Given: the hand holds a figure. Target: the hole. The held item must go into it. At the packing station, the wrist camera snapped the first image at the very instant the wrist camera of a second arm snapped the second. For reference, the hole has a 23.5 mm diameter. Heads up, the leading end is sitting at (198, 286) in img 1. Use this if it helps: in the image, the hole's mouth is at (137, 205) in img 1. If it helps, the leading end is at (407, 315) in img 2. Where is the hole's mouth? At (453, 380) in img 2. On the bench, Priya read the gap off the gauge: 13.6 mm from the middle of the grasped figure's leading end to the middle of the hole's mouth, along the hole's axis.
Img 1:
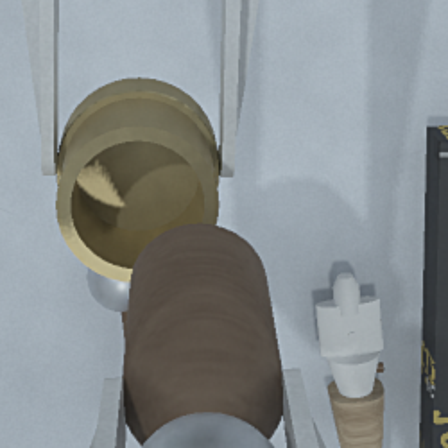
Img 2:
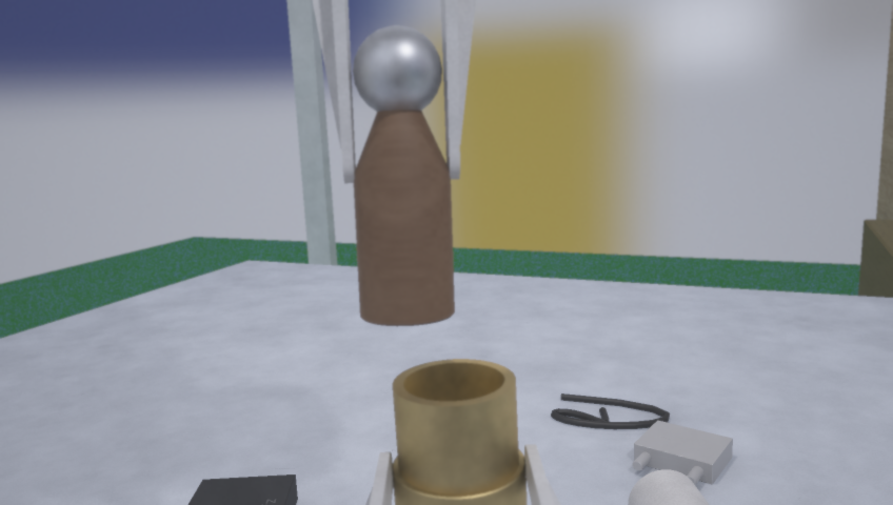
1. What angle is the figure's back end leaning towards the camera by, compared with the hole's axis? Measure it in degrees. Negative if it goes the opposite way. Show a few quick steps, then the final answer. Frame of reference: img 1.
Leading end at (198, 286)
30 mm back along its center line: (202, 382)
If it were straight, that would be at (208, 371)
The difference has a component of 10.9 px farther from the camera
At about 6.61 px/mm, that's 10.9 / 6.61 = 1.6 mm
Its back end leans asin(1.6 / 30) = 3° that way, so its leading end points closer to the camera
Answer: -3

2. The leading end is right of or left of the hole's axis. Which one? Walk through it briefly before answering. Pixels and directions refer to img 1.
Leading end at (198, 286), hole at (137, 205)
Gap along the axis ≈ 13.6 mm
Pushed straight in, it lands at (195, 255)
Its miss has a component of 54.7 px right
Scale that way ≈ 5.68 px/mm
Offset = 54.7 / 5.68 = 9.6 mm
Answer: right

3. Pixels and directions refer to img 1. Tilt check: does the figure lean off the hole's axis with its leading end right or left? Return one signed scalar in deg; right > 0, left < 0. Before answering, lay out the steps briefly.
Leading end at (198, 286)
30 mm back along its center line: (202, 382)
If it were straight, that would be at (208, 371)
The difference has a component of 6.0 px left
At about 7.09 px/mm, that's 6.0 / 7.09 = 0.8 mm
Its back end leans asin(0.8 / 30) = 2° that way, so its leading end points right
Answer: 2

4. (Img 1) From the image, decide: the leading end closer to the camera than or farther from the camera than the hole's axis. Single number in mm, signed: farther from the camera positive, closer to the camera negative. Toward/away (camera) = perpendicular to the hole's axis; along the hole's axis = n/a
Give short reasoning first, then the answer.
Img 1: leading end at (198, 286), hole at (137, 205)
Img 2: leading end at (407, 315), hole at (453, 380)
Let g be the gap along the axis, d the offset away from img 1's camera, and s the offset to the right in img 1
s ≈ 9.6 mm
In img 1 it looks 13.1 mm out along the axis: 0.33 g + 0.94 d - 0.07 s = 13.1
In img 2 it looks 16.1 mm out along the axis: 0.93 g + 0.37 d - 0.02 s = 16.1
Solving: g = 13.6 mm, d = 9.9 mm
Answer: 9.9
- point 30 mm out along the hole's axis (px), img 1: (136, 271)
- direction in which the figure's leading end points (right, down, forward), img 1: [-0.01, -0.23, 0.97]
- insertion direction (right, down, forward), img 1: [-0.04, -0.17, 0.98]
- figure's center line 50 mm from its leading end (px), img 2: (399, 104)
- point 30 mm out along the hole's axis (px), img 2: (446, 254)
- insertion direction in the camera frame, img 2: [0.06, 0.98, 0.19]
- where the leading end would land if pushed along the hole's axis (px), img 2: (411, 368)

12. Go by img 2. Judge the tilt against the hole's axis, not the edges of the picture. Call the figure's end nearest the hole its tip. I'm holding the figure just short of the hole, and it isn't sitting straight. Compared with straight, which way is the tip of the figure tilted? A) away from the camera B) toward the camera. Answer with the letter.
B

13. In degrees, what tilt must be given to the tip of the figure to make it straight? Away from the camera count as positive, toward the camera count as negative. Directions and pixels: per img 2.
+3°
